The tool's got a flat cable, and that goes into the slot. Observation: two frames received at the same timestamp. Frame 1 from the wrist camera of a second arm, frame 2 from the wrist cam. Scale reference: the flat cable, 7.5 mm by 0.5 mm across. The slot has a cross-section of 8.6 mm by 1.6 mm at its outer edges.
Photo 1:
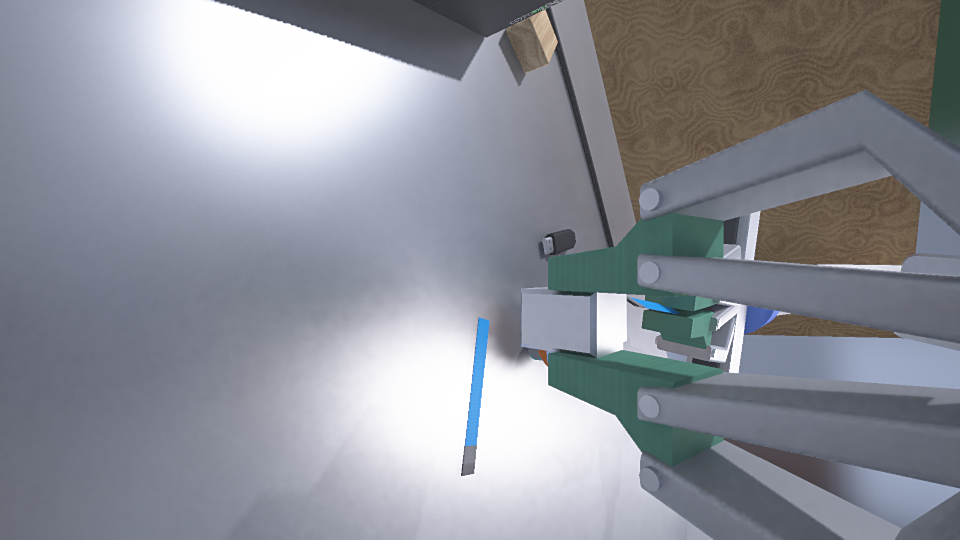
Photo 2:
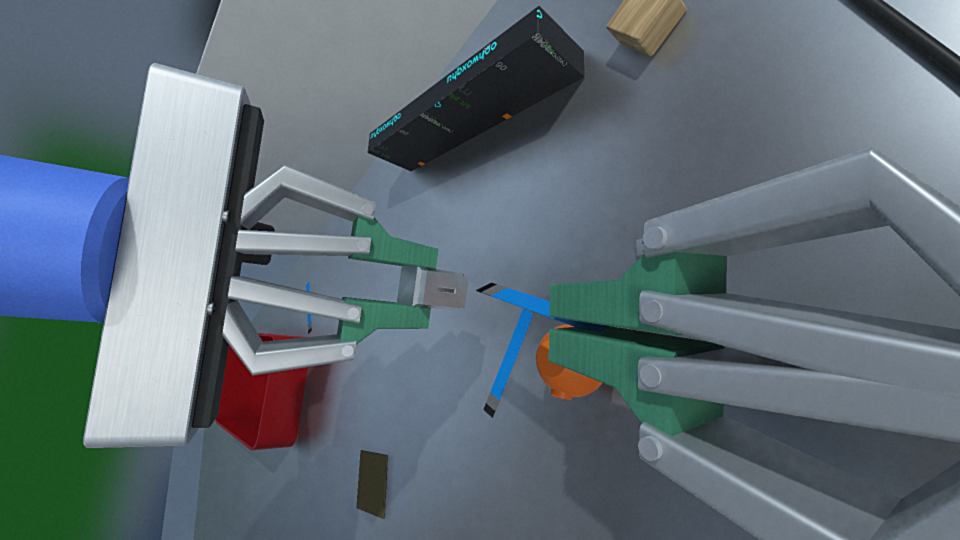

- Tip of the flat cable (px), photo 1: (626, 300)
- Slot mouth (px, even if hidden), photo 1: (593, 314)
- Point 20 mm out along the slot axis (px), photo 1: (619, 309)
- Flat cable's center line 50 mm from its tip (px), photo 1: (669, 309)
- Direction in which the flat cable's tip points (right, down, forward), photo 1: [-0.66, -0.14, -0.74]
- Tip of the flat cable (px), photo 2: (483, 286)
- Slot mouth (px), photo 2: (446, 290)
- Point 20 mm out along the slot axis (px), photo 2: (472, 293)
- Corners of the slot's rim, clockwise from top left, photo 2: (438, 287), (455, 289), (454, 293), (437, 290)
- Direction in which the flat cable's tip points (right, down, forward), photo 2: [-0.56, -0.16, 0.81]
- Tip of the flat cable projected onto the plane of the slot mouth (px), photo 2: (448, 283)
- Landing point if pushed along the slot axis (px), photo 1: (593, 304)

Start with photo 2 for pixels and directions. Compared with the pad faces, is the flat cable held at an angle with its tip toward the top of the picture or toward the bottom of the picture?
Up

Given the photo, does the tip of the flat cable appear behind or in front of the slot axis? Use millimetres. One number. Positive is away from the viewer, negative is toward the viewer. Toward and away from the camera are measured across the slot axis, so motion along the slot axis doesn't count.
0.3

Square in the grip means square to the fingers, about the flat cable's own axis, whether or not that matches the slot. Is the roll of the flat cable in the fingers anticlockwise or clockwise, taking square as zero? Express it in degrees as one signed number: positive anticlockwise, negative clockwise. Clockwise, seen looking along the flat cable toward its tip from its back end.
23

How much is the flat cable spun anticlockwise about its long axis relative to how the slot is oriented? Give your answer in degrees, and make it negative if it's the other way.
30

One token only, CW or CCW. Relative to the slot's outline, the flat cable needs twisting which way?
CW

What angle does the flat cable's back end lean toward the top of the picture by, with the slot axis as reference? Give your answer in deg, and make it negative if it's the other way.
-8

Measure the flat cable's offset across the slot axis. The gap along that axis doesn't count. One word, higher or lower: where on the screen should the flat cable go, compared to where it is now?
lower
